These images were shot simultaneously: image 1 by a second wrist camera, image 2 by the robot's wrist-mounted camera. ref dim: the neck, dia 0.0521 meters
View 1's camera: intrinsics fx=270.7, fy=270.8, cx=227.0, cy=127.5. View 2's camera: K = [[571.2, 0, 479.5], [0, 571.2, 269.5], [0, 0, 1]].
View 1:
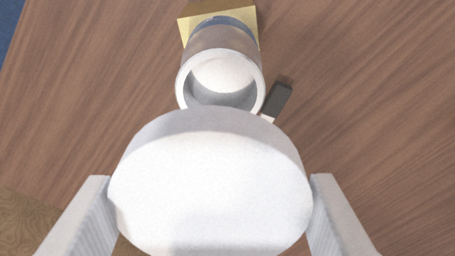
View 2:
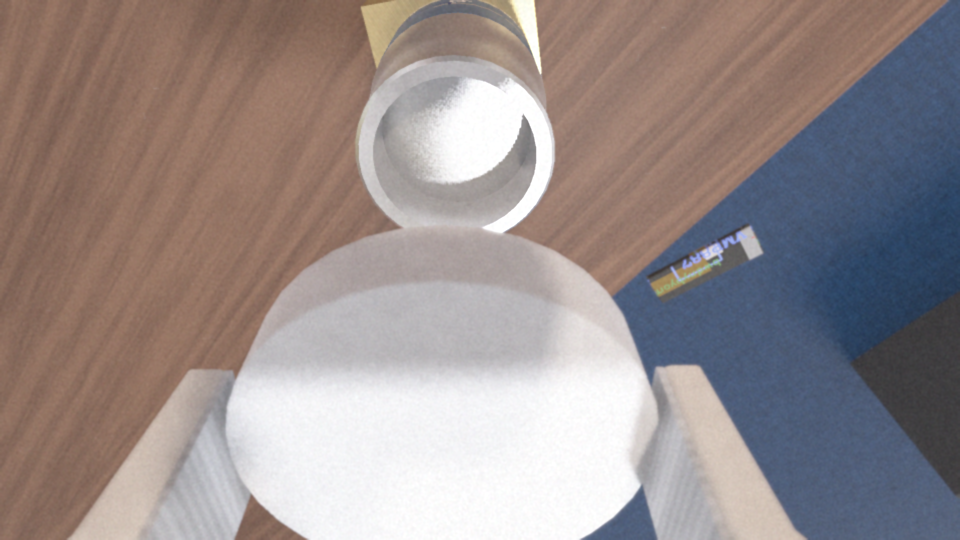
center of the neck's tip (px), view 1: [220, 94]
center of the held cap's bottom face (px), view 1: [213, 182]
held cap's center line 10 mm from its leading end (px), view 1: [211, 207]
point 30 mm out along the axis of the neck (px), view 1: [218, 122]
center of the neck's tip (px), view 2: [455, 160]
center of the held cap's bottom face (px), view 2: [447, 387]
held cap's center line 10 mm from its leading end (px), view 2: [446, 439]
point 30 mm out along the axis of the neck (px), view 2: [452, 214]
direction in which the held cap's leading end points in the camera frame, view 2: [-0.02, -0.55, 0.83]
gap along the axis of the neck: 76.1 mm
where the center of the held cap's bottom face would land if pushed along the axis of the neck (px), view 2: [457, 180]
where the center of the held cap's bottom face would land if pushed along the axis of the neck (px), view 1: [219, 84]
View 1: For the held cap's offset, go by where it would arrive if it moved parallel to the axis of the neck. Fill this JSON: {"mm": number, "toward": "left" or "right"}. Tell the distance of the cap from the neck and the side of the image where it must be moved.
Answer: {"mm": 0.9, "toward": "right"}
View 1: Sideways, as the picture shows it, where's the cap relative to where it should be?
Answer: Too far left
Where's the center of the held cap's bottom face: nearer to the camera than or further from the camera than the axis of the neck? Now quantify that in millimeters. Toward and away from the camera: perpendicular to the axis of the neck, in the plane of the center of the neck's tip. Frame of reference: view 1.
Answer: 5.7 mm nearer
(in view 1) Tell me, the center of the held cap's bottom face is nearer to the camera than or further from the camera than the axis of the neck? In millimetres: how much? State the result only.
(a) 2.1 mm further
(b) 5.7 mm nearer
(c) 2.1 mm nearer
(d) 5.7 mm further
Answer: b
